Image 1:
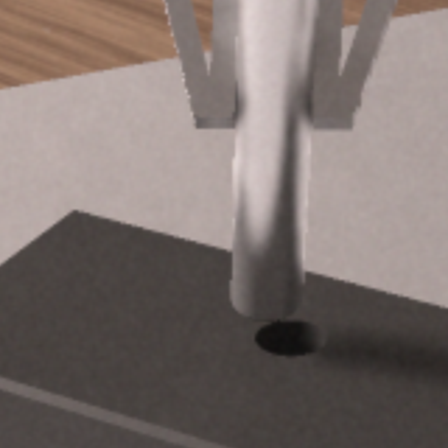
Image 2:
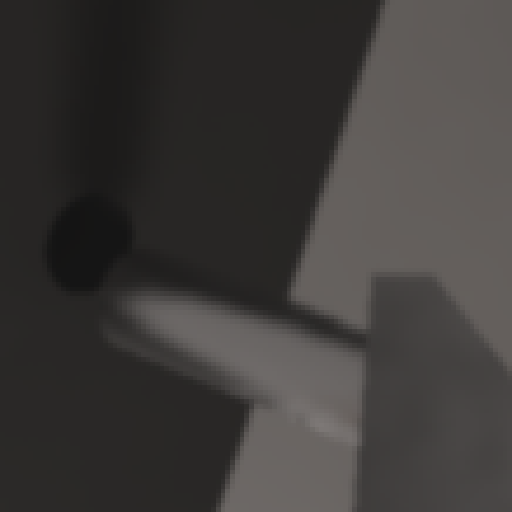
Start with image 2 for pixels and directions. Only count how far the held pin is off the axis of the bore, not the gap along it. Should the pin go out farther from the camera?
No
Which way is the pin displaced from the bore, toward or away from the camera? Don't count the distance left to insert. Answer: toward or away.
away
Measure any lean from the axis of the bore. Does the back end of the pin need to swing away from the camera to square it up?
No
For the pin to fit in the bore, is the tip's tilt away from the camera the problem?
No
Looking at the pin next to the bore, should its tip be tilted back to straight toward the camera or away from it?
Its tip should be tilted back away from the camera.
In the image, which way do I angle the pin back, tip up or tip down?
Tip up
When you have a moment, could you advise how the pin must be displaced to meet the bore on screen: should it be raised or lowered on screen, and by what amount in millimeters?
Raised, 2.0 mm
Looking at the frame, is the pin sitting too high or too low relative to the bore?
Too low
